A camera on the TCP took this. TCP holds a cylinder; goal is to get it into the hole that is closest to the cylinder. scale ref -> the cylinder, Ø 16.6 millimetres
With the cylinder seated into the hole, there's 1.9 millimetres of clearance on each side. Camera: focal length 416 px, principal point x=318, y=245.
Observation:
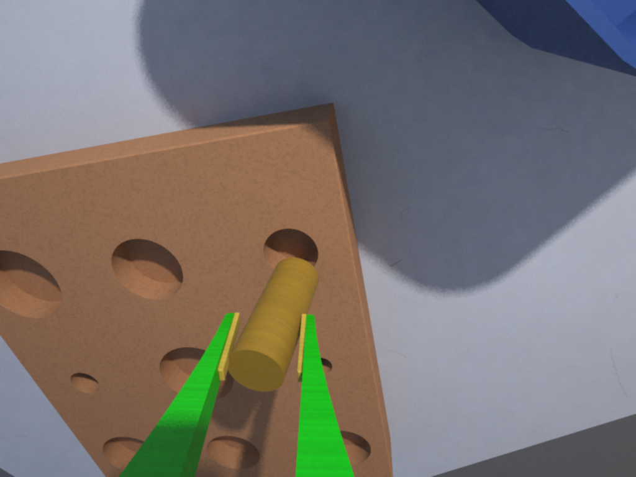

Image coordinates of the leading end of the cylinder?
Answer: x=296, y=276
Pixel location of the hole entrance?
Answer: x=290, y=252
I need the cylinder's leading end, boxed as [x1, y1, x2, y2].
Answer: [274, 257, 318, 294]
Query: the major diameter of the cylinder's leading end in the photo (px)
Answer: 46 px
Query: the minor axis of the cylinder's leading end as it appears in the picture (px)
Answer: 35 px
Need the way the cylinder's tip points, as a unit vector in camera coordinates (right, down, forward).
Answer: [0.21, -0.53, 0.82]
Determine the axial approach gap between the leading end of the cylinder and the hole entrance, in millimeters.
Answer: 6.8 mm
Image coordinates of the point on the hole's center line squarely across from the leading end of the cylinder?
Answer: x=287, y=262
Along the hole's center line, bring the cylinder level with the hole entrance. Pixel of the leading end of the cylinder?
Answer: x=298, y=266
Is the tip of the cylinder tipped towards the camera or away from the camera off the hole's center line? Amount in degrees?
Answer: towards, 4.4°
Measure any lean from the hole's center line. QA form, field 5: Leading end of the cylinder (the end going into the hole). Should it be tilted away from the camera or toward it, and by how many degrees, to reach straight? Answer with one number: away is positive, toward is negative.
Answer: 4.4°
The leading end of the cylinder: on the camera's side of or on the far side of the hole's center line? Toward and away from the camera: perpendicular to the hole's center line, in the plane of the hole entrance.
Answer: far side
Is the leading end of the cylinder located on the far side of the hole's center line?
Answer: yes
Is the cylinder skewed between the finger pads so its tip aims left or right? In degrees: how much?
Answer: right, 11.6°
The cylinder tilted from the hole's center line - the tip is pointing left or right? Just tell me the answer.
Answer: right
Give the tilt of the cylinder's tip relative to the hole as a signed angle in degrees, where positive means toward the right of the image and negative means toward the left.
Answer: +6.4°
